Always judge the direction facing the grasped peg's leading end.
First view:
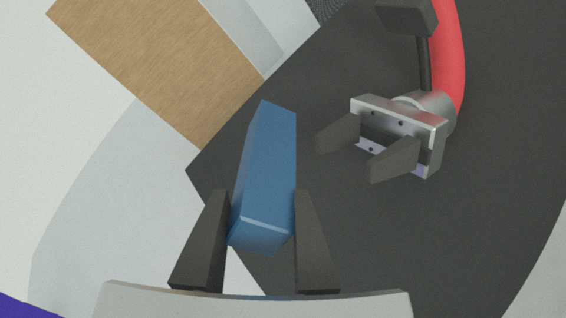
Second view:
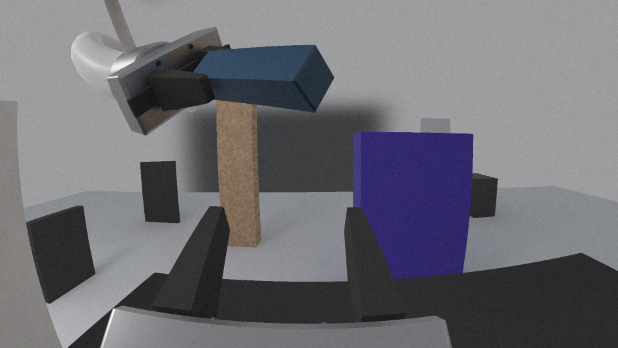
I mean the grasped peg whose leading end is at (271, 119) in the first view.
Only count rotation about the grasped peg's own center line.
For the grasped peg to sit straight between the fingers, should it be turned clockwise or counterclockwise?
clockwise
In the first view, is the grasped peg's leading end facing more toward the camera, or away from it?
away
